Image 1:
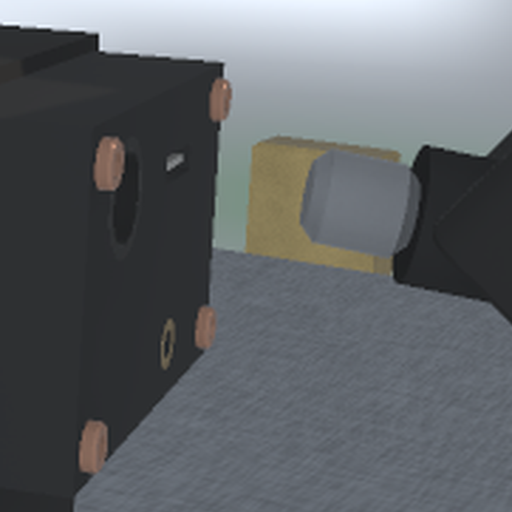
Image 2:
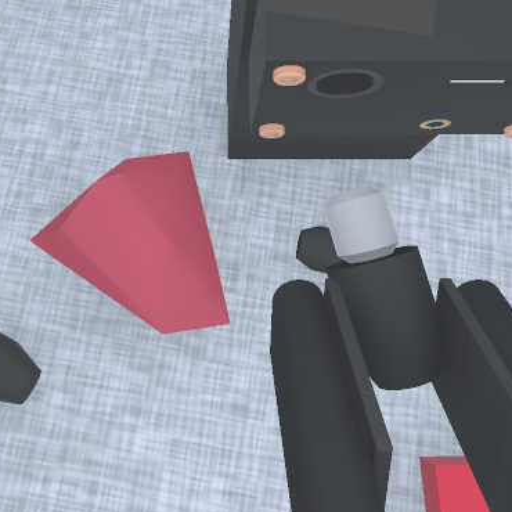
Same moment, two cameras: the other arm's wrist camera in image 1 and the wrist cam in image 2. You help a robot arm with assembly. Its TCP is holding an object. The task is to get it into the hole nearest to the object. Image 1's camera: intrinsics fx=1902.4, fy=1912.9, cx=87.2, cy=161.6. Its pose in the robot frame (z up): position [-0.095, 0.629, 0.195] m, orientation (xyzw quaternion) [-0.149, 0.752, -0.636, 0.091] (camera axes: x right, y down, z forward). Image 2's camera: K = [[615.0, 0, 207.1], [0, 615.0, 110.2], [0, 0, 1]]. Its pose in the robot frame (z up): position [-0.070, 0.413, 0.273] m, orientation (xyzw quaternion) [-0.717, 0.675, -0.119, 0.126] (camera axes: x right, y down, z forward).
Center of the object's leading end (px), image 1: (307, 192)
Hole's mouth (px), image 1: (126, 198)
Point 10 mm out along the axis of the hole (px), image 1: (197, 206)
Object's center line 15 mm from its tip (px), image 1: (418, 215)
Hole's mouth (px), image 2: (344, 84)
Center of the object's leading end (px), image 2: (350, 190)
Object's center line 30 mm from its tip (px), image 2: (395, 338)
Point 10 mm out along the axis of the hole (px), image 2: (348, 126)
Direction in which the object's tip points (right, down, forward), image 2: [-0.25, -0.95, 0.19]
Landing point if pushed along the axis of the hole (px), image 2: (341, 77)
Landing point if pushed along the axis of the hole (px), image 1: (125, 173)

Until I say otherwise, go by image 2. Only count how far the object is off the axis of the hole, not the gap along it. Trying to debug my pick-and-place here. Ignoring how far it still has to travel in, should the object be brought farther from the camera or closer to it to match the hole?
Farther

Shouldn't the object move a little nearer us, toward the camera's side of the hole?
No

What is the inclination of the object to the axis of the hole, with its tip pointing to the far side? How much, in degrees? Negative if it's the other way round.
-12.1

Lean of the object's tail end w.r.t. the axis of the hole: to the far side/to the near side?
Far side

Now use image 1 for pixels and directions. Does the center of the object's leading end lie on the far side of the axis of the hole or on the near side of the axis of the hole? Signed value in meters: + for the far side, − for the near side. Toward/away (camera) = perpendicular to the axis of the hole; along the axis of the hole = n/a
-0.0022
